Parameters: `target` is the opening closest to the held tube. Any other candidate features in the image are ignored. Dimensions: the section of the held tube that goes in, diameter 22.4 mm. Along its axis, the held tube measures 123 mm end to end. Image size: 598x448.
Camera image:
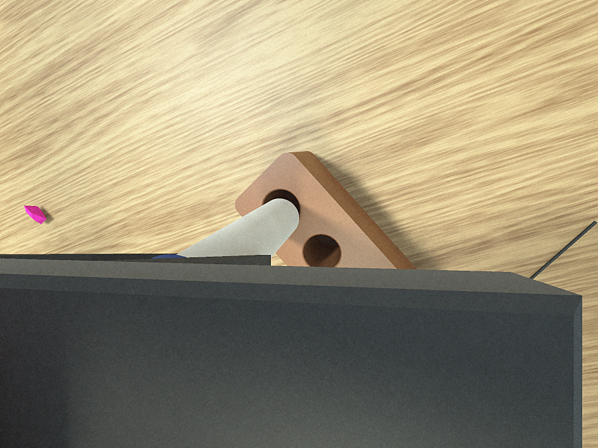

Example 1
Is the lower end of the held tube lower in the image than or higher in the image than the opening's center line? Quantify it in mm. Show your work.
Leading end at (280, 217), opening at (280, 208)
Gap along the axis ≈ 6.4 mm
Pushed straight in, it lands at (283, 215)
Its miss has a component of 6.3 px toward the bottom of the picture
Scale that way ≈ 1.64 px/mm
Offset = 6.3 / 1.64 = 3.8 mm
Final answer: lower, 3.8 mm
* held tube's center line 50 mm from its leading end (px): (252, 240)
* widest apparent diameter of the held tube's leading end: 35 px
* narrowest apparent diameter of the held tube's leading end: 32 px
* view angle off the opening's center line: 18 degrees
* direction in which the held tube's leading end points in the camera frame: [0.19, -0.22, 0.95]
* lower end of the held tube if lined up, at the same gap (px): (278, 210)
